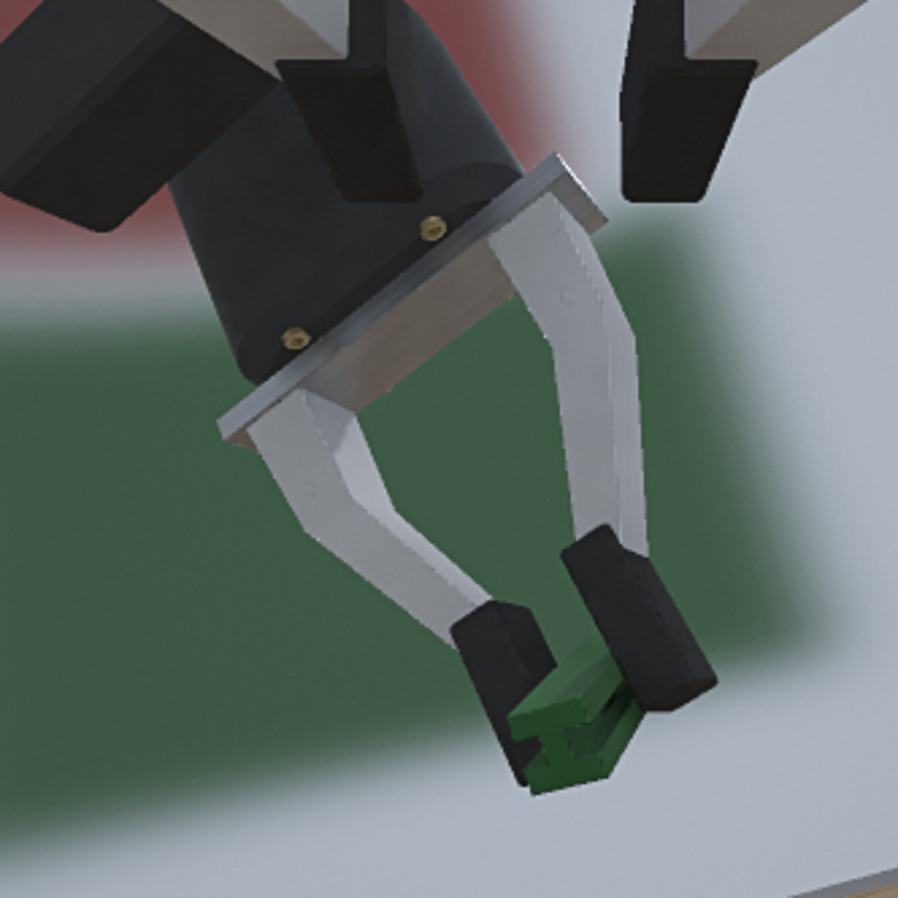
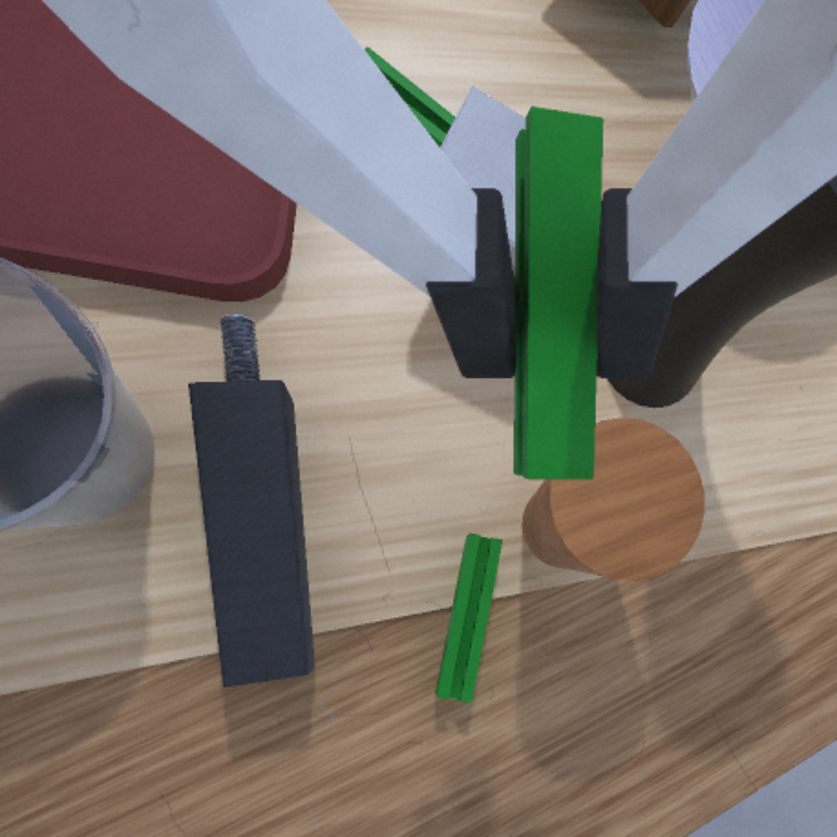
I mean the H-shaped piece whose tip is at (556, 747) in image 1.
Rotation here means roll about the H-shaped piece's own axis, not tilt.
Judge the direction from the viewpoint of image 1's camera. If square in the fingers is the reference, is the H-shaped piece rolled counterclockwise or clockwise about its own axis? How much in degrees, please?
15.8° clockwise
